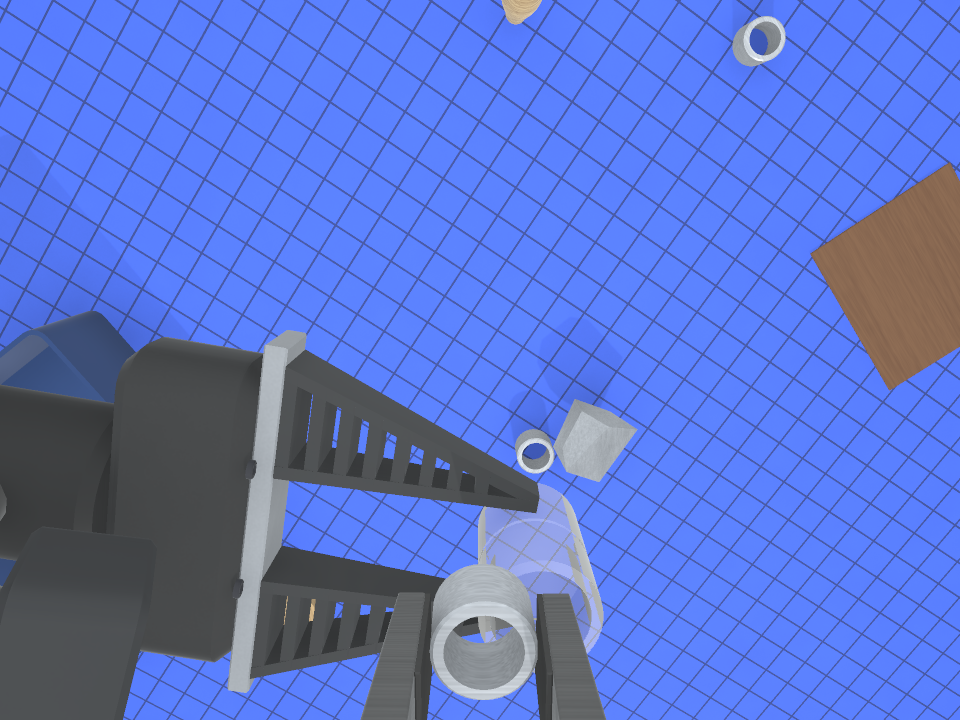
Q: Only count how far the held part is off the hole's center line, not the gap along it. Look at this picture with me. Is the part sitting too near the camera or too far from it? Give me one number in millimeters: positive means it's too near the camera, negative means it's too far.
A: +8 mm

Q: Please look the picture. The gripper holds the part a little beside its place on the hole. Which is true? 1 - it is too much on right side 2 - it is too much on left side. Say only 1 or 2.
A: 2

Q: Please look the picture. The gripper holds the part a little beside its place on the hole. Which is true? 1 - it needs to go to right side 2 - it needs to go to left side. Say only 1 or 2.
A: 1

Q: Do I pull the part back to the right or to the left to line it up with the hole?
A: right

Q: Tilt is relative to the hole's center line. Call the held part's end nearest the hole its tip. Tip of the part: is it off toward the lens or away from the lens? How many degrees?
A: Away from the lens, 2°

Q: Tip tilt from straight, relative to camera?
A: 2° away from the camera.

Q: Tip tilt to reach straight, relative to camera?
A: 2° toward the camera.
